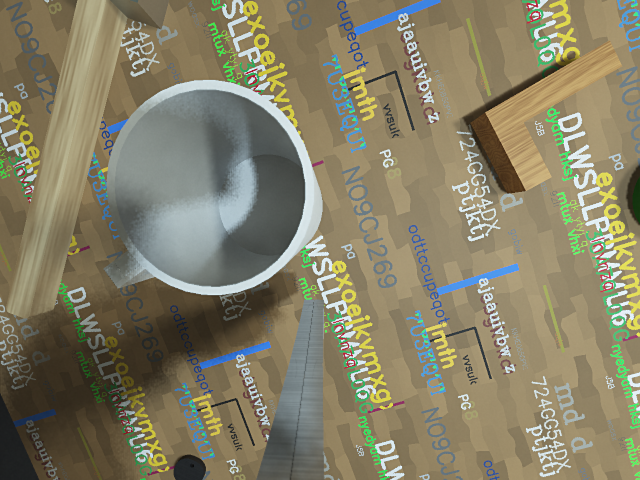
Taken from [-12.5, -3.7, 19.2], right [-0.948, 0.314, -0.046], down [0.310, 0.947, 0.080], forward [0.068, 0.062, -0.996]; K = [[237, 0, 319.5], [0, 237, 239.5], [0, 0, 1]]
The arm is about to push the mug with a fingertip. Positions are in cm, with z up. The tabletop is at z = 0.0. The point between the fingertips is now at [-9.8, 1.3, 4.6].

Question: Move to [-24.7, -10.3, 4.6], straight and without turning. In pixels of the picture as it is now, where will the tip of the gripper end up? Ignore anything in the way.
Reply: [501, 39]

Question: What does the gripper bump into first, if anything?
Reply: Nothing
